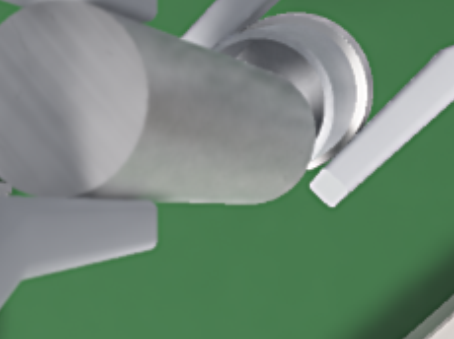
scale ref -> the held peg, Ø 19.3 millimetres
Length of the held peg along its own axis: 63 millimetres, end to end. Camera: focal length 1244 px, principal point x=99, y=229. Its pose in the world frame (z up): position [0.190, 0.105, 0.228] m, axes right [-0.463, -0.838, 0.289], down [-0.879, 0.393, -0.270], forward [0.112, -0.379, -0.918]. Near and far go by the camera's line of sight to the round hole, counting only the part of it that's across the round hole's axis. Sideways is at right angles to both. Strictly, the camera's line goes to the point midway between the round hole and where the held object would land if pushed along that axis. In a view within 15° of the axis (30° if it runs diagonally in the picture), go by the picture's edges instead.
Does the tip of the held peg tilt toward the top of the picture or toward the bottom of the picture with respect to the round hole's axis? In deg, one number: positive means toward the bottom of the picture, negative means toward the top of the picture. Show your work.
Tip at x=249, y=136
50 mm back along its center line: x=108, y=109
If it were straight, that would be at x=121, y=199
The difference has a component of 87.5 px toward the top of the picture
At about 9.44 px/mm, that's 87.5 / 9.44 = 9.3 mm
Its tail end leans asin(9.3 / 50) = 11° that way, so its tip points toward the bottom of the picture
=> 11
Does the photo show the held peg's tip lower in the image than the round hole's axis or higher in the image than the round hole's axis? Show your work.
Tip at x=249, y=136, round hole at x=257, y=106
Gap along the axis ≈ 11.8 mm
Pushed straight in, it lands at x=270, y=126
Its miss has a component of 23.4 px toward the bottom of the picture
Scale that way ≈ 6.62 px/mm
Offset = 23.4 / 6.62 = 3.5 mm
=> lower
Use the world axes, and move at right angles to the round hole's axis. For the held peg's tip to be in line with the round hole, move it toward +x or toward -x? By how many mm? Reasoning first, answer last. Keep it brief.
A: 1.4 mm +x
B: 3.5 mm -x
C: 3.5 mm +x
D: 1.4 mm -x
Move toward the bottom of the picture ≈ -3.5 mm, along [-0.99, 0.00, -0.15]
Move further from the camera ≈ 0.5 mm, along [0.11, 0.67, -0.73]
x: -3.5 × -0.99 + 0.5 × 0.11 = 3.5 mm
=> C
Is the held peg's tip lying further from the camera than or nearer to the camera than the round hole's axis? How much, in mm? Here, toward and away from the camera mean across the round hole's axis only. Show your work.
Tip at x=249, y=136, round hole at x=257, y=106
Gap along the axis ≈ 11.8 mm
Pushed straight in, it lands at x=270, y=126
Its miss has a component of 3.4 px nearer to the camera
Scale that way ≈ 6.43 px/mm
Offset = 3.4 / 6.43 = 0.5 mm
=> nearer, 0.5 mm
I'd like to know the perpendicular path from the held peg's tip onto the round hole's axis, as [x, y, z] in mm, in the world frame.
[3.6, 0.4, 0.1]
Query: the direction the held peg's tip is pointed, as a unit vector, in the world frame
[-0.08, -0.69, -0.72]
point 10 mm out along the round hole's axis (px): x=239, y=114
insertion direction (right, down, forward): [0.38, -0.20, 0.90]
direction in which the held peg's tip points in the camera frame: [0.41, -0.01, 0.91]
